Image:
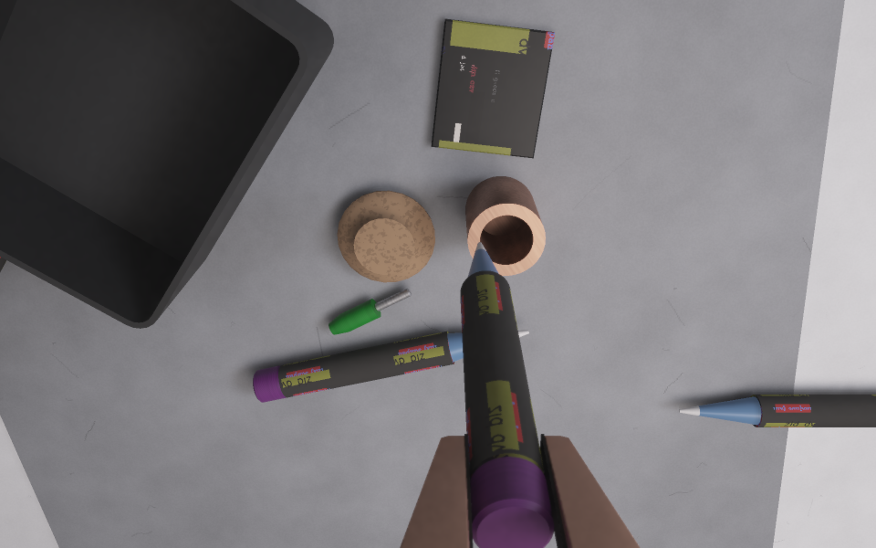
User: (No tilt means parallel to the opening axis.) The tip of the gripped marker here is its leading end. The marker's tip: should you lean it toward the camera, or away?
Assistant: away
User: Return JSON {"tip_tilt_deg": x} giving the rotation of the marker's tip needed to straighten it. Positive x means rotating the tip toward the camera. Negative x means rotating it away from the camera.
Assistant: {"tip_tilt_deg": -2}
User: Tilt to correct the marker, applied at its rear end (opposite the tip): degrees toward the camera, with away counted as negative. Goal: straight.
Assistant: 2°
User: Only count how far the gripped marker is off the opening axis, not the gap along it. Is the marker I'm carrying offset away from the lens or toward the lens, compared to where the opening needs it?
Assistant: It's offset toward the lens.
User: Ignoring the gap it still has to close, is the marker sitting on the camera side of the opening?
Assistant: Yes
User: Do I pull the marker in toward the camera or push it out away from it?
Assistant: Push it out away from the camera, 9 mm.
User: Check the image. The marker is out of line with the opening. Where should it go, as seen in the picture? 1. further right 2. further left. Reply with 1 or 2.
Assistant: 1
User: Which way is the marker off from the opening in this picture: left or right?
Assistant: left
